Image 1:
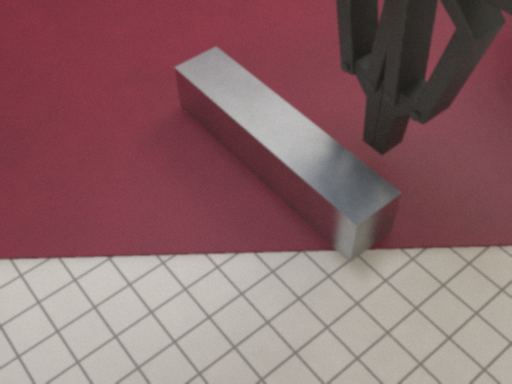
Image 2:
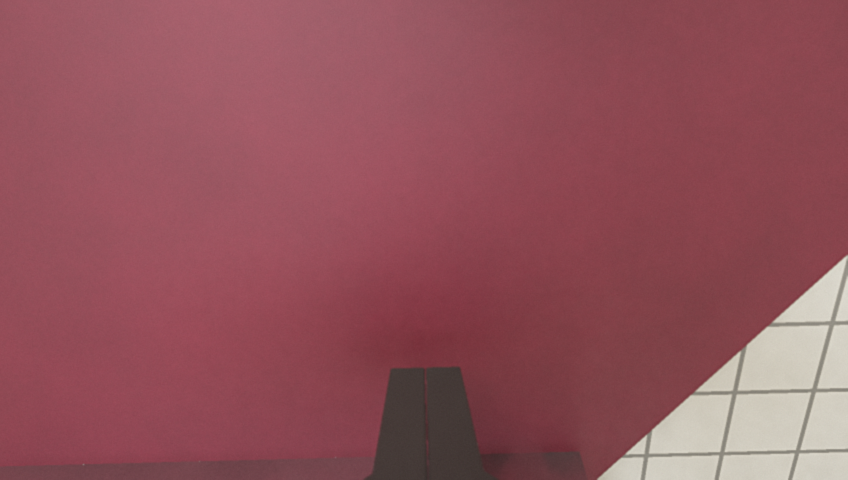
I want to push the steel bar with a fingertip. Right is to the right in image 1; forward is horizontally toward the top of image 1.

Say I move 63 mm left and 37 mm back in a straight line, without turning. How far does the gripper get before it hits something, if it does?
About 21 mm
